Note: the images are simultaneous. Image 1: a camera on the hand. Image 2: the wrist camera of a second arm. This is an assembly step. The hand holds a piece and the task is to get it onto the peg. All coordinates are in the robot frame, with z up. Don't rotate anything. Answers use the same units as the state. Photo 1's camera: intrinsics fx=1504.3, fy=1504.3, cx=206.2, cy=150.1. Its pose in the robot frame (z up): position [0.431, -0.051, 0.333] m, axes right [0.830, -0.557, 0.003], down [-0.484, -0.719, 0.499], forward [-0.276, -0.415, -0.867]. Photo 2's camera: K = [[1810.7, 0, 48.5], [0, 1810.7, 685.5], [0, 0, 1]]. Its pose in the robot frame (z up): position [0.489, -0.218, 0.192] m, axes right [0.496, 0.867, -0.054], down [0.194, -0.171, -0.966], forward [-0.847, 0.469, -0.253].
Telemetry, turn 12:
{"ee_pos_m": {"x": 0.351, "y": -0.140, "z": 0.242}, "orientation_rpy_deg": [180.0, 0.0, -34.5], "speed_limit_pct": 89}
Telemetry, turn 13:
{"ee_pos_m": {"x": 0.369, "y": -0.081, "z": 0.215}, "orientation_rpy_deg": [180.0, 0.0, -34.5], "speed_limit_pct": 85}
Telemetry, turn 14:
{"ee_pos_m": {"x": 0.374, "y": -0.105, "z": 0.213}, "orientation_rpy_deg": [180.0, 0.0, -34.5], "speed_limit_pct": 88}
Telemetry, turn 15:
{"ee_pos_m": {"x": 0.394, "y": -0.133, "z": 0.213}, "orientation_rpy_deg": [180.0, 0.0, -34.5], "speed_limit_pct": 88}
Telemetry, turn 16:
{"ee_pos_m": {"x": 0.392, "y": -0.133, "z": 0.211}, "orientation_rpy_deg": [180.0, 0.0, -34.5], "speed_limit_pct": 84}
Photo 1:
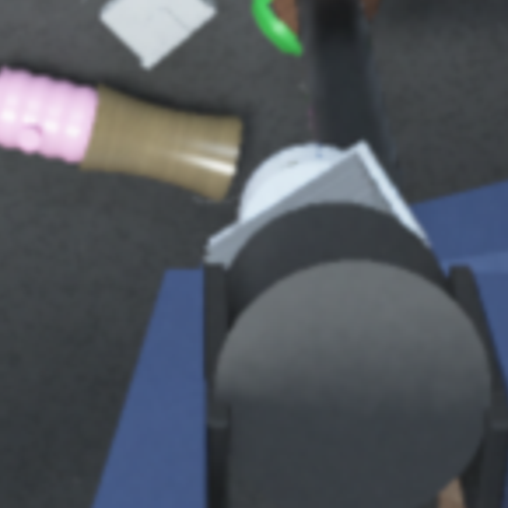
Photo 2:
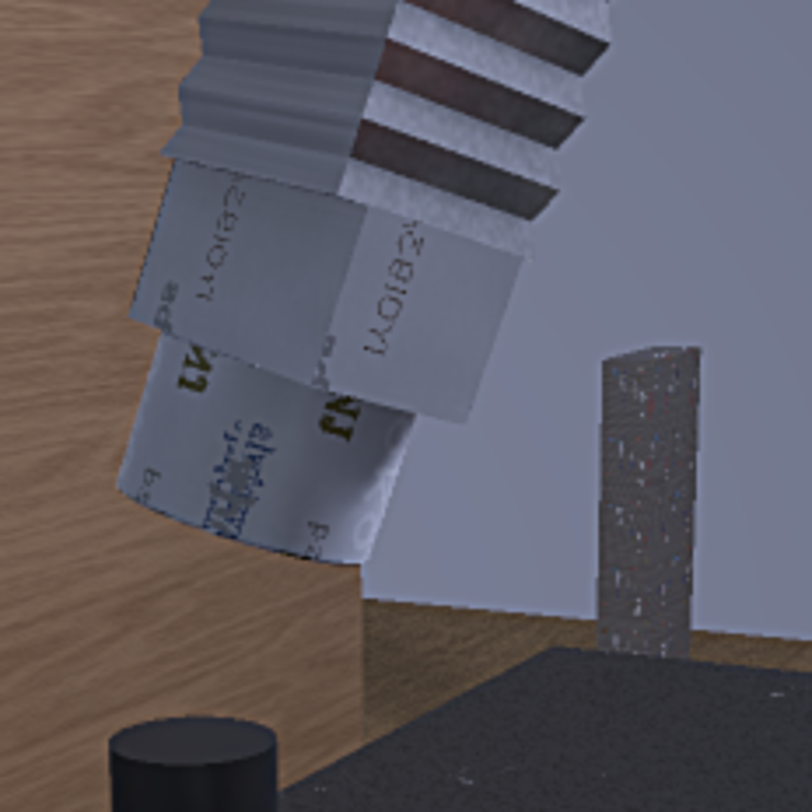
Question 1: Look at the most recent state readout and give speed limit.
84%
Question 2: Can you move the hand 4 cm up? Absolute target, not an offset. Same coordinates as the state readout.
{"x": 0.392, "y": -0.133, "z": 0.251}
